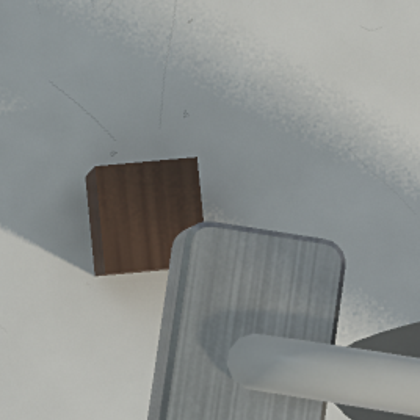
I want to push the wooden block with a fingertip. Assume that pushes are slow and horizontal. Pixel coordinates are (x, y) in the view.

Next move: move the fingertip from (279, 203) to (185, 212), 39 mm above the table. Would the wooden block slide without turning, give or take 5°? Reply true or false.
true
